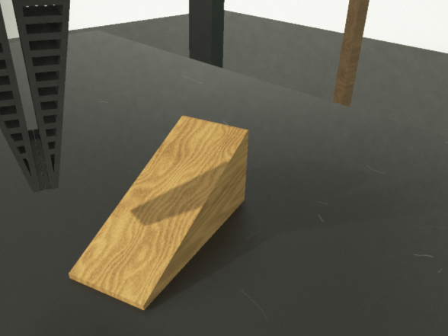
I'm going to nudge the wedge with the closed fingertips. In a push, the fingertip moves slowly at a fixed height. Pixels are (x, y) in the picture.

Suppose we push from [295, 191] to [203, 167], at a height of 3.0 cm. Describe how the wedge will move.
It slides, and turns counterclockwise by about 20° (seen from above).
